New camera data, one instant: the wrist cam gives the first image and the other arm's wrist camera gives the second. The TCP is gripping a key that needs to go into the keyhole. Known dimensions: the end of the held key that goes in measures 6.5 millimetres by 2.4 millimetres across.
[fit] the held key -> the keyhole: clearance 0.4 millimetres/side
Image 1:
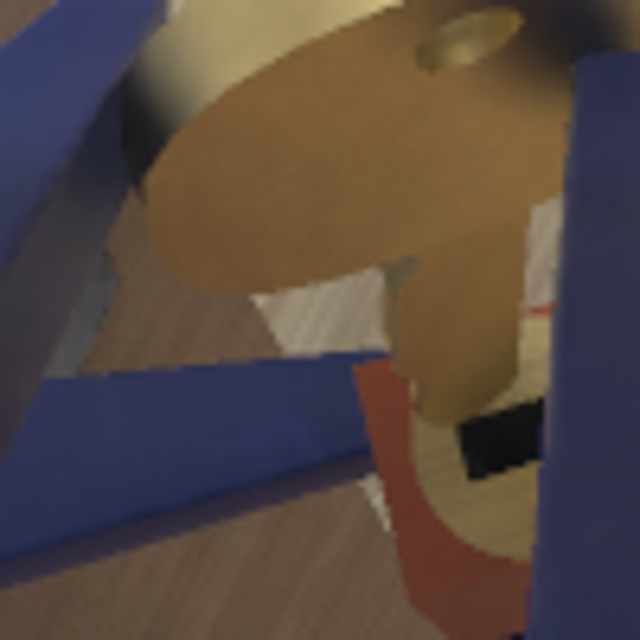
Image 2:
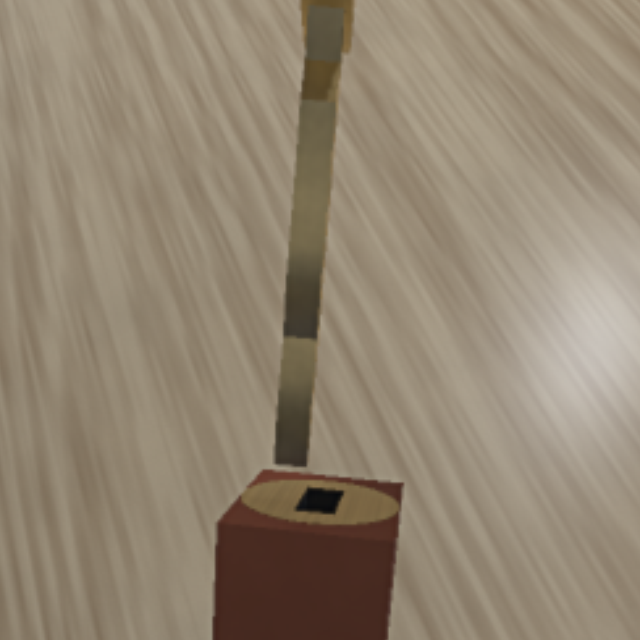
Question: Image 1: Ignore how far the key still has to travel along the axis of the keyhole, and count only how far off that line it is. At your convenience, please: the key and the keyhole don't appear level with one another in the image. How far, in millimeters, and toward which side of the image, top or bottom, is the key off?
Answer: Toward the top, 1.2 mm
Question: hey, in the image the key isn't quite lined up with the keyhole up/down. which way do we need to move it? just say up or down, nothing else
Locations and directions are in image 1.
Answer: down
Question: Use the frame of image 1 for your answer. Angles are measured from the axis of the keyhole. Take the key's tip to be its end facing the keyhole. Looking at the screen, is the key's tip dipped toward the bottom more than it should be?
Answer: Yes
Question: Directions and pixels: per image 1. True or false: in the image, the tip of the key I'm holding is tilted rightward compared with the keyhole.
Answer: False
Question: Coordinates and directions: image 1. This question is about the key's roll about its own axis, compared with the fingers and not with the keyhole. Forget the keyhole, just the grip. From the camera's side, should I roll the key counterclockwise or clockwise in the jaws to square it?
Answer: clockwise
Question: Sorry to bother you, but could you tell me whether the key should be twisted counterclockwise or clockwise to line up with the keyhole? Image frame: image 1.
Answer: Clockwise
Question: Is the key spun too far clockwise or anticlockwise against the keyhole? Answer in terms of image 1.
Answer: anticlockwise
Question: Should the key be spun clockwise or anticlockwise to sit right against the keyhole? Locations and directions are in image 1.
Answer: clockwise
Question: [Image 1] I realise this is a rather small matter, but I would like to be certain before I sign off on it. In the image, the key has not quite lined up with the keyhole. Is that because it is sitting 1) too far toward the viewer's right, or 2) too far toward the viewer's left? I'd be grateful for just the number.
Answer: 2
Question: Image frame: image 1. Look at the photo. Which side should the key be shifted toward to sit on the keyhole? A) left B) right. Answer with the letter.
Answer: B
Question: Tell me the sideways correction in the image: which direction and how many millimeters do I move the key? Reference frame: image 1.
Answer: Right, 3.5 mm
